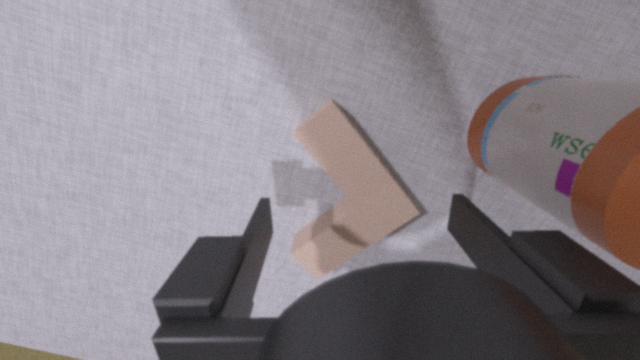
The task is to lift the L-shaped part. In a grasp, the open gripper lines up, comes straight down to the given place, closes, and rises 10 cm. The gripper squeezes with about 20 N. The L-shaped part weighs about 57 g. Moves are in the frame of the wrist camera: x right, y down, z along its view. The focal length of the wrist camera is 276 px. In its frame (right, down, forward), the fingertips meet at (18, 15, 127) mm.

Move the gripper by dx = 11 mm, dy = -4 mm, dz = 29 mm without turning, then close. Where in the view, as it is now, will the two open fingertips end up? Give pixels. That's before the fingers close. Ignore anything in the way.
(300, 200) and (443, 197)

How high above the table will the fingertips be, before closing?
12 mm

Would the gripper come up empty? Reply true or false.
false

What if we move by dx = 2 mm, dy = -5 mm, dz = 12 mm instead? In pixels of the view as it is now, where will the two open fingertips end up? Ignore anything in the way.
(280, 200) and (441, 197)

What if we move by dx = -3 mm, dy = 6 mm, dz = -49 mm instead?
(233, 254) and (519, 249)
